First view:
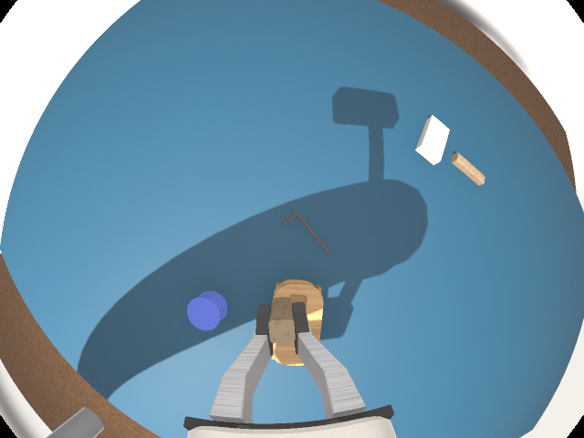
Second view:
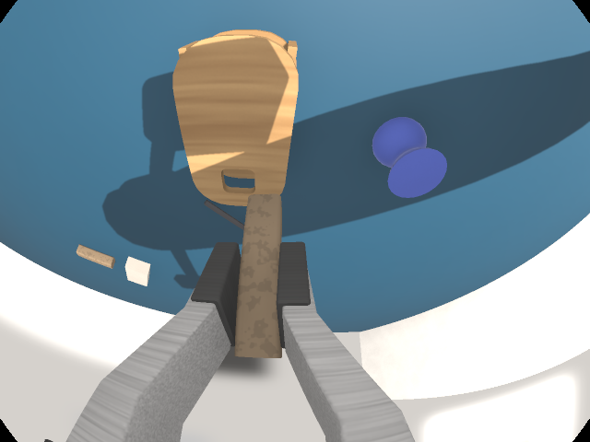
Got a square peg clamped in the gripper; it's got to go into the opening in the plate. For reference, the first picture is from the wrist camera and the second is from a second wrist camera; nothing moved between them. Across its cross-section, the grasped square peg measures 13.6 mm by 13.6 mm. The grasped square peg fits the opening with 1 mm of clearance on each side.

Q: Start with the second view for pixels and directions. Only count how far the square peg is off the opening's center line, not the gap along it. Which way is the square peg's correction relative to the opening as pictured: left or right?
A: Left

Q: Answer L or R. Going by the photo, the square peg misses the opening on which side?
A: R

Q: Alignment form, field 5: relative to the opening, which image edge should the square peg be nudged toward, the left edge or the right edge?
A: Left edge

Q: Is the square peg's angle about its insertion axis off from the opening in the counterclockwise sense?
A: Yes.
